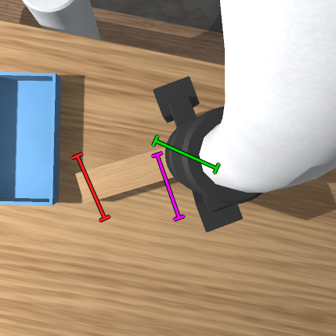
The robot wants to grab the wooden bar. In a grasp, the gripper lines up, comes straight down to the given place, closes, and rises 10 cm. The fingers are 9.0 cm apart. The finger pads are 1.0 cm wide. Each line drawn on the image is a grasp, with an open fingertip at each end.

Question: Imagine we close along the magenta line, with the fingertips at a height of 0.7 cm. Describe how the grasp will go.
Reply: A finger hits the wooden bar on the way in.
